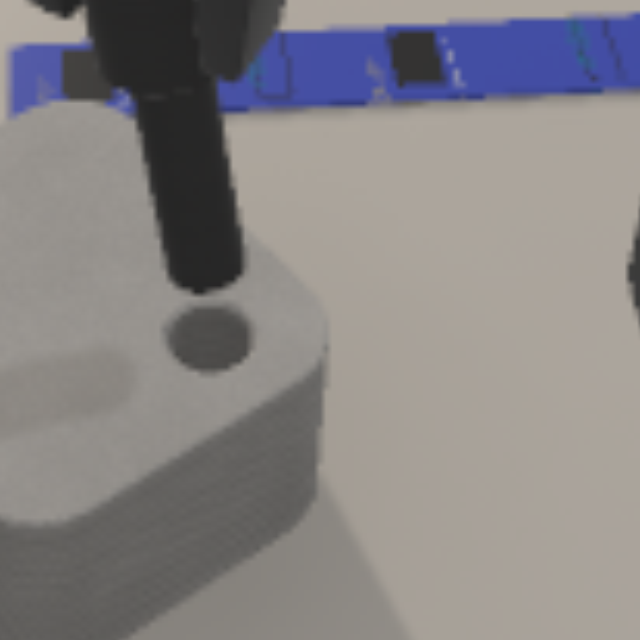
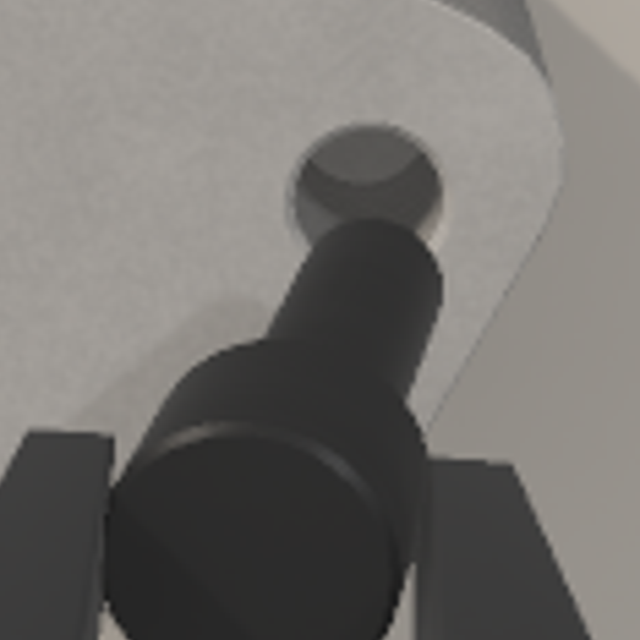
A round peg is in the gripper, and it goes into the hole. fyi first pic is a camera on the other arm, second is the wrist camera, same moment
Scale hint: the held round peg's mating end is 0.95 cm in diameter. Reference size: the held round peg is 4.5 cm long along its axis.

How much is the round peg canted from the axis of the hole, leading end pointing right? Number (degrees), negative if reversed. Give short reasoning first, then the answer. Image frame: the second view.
Leading end at [371, 287]
30 mm back along its center line: [295, 459]
If it were straight, that would be at [384, 469]
The difference has a component of 88.3 px left
At about 17.88 px/mm, that's 88.3 / 17.88 = 4.9 mm
Its tail end leans asin(4.9 / 30) = 9° that way, so its leading end points right
Final answer: 9

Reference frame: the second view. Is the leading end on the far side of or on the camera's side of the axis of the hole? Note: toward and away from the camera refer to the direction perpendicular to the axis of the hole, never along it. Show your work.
The second view: leading end at [371, 287], hole at [368, 204]
The first view: leading end at [206, 265], hole at [210, 335]
Let g be the gap along the axis, d the offset away from the second view's camera, and s the offset to the right in the second view
s ≈ -0.2 mm
In the second view it looks 5.5 mm out along the axis: 0.31 g + 0.95 d = 5.5
In the first view it looks 8.1 mm out along the axis: 0.64 g - 0.72 d - 0.26 s = 8.1
Solving: g = 14.0 mm, d = 1.2 mm
Final answer: Far side

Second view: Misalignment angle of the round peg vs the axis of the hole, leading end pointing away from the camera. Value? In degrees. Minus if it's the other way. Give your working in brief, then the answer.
Leading end at [371, 287]
30 mm back along its center line: [295, 459]
If it were straight, that would be at [384, 469]
The difference has a component of 13.6 px towards the camera
At about 16.43 px/mm, that's 13.6 / 16.43 = 0.8 mm
Its tail end leans asin(0.8 / 30) = 2° that way, so its leading end points away from the camera
Final answer: 2
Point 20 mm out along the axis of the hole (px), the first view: [212, 223]
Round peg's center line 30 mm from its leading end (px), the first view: [169, 64]
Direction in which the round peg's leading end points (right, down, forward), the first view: [0.16, 0.77, 0.62]
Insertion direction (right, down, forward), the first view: [0.01, 0.72, 0.69]
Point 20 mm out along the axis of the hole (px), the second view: [376, 302]
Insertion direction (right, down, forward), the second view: [0.00, -0.37, 0.93]
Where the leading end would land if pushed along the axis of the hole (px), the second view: [367, 220]
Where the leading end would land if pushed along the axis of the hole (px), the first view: [205, 341]

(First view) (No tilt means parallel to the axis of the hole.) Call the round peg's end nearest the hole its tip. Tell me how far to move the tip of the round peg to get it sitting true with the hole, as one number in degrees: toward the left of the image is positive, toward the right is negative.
8°

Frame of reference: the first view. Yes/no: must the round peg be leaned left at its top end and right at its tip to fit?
no
